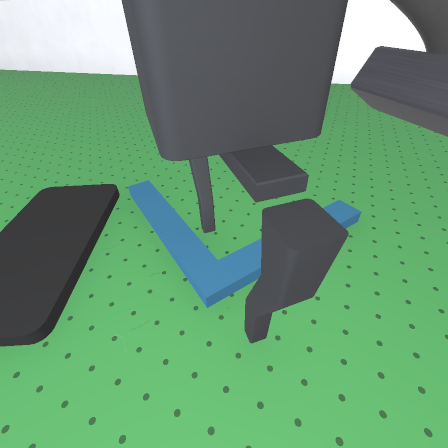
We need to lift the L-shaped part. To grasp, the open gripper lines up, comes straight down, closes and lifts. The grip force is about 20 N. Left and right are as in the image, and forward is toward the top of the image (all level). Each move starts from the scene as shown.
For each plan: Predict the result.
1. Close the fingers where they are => It's held firmly, and lifts cleanly.
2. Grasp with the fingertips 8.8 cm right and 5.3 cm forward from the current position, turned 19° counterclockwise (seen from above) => It's held firmly, and lifts cleanly.
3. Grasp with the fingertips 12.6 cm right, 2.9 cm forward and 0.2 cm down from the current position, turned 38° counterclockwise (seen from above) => A finger hits the L-shaped part on the way in.
